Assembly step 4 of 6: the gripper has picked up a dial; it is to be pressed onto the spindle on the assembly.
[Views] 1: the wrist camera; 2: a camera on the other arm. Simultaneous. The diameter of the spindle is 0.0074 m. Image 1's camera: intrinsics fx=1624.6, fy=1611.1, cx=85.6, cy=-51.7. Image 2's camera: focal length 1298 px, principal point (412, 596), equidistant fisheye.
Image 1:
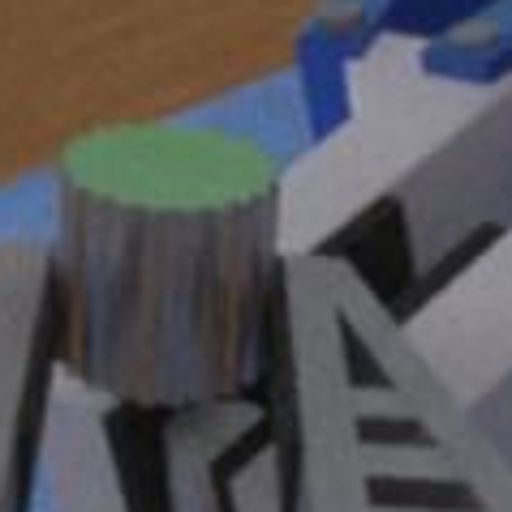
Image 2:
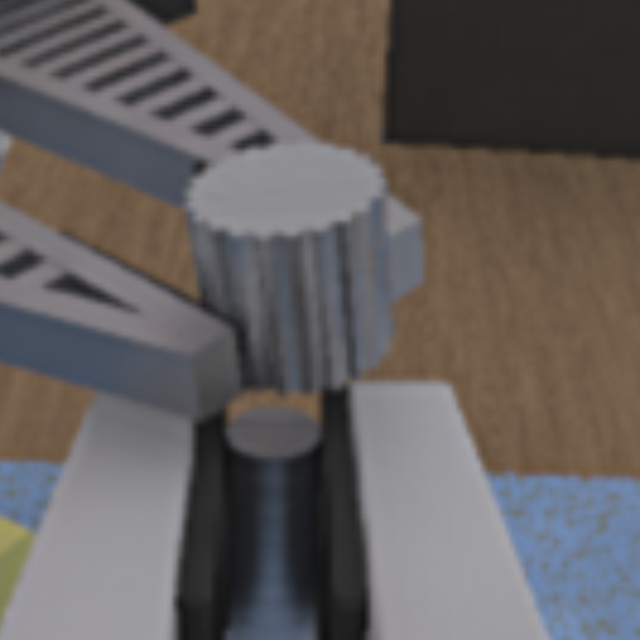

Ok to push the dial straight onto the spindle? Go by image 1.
No. Tilt the dial's back end 8 degrees to the left, pivoting on its leading end. Shift the dial 3.3 mm to the right. Then push it straight on.
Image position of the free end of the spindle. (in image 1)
(218, 429)
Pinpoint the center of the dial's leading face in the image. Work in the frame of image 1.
(160, 348)
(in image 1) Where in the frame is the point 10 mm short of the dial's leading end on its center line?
(166, 212)
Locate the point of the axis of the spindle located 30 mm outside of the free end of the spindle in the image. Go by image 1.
(172, 14)
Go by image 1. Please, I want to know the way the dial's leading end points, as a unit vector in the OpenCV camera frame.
[-0.03, 0.96, 0.27]
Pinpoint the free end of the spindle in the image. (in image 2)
(273, 431)
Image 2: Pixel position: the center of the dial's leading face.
(300, 339)
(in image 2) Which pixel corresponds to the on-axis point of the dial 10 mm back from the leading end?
(288, 228)
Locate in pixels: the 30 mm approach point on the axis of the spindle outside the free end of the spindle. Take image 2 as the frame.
(281, 60)
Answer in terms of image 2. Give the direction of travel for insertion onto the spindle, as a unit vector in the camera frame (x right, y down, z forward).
[-0.07, 0.76, 0.65]
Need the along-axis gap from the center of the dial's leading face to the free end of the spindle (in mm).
6.8
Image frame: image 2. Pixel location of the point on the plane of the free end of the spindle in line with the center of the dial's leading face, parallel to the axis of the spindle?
(298, 413)
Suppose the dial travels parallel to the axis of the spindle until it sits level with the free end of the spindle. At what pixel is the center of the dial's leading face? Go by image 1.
(170, 437)
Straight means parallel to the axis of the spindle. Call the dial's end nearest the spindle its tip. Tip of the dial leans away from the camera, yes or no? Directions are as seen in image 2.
Yes
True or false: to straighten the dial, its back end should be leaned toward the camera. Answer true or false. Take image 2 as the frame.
false
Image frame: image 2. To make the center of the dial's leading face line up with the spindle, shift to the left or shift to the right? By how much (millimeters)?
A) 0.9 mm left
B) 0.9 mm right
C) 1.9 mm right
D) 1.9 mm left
D
